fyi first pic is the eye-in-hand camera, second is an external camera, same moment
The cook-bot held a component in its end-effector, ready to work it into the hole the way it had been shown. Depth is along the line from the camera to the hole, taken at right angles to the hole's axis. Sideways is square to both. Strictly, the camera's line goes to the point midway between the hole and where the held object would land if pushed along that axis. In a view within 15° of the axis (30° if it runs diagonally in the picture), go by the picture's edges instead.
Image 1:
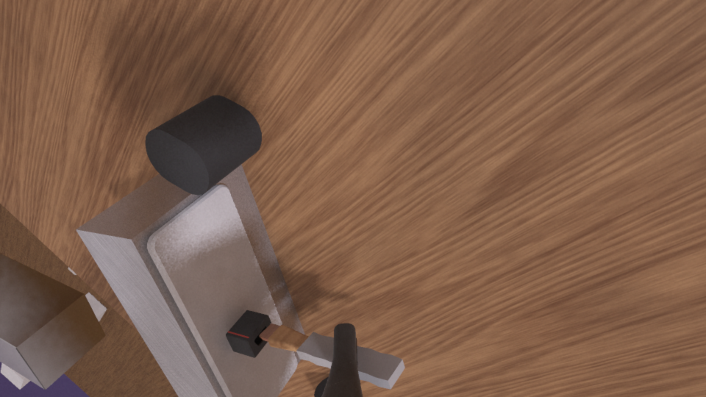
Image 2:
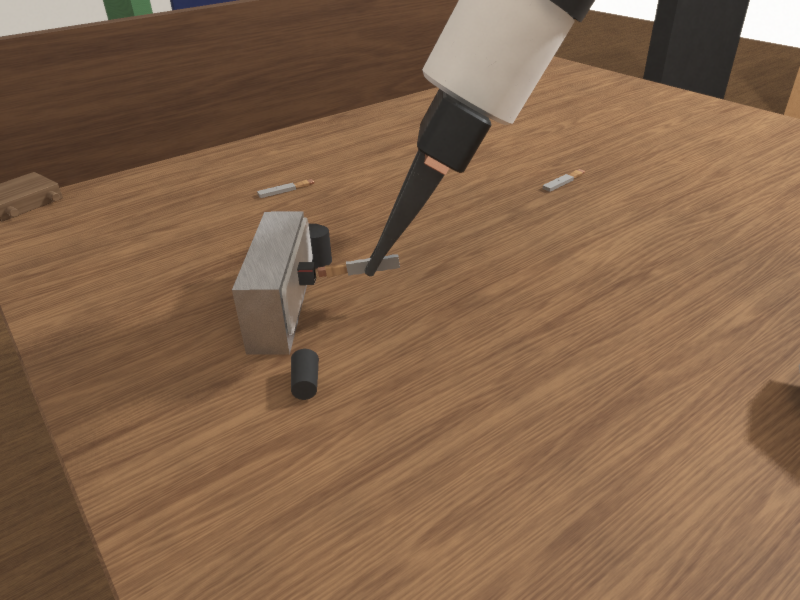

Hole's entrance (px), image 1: (262, 336)
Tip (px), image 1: (266, 332)
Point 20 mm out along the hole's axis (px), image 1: (301, 347)
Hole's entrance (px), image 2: (314, 273)
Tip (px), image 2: (318, 272)
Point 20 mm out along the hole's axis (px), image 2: (340, 273)
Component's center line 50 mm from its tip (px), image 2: (383, 263)
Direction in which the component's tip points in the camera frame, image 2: [-0.99, 0.14, 0.02]
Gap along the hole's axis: 2.5 mm
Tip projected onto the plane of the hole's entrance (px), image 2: (315, 273)
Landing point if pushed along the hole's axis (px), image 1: (261, 330)

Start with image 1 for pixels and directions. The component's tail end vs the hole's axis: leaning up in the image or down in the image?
Down

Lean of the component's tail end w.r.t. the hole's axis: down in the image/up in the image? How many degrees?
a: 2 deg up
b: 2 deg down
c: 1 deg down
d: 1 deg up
b

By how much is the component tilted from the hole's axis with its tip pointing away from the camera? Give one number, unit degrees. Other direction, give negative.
+8

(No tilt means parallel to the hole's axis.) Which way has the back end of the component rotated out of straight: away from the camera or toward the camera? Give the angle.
Toward the camera, 8°
